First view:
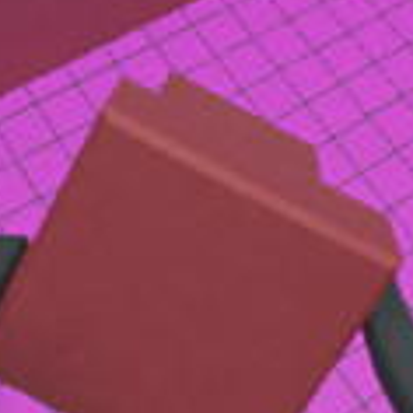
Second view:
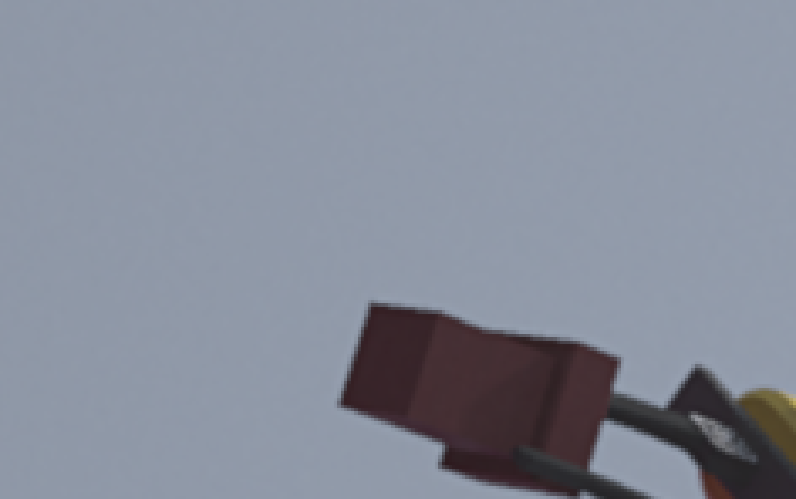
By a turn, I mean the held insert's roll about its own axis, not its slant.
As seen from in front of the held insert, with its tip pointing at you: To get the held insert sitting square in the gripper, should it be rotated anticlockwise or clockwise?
Clockwise
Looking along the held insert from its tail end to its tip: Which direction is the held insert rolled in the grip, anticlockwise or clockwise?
Clockwise
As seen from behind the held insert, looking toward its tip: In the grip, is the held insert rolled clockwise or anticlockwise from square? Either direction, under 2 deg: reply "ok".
Clockwise
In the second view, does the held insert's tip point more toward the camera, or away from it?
Toward
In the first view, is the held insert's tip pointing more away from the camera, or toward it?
Away
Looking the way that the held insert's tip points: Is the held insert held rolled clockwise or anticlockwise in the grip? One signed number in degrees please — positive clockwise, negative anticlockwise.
29
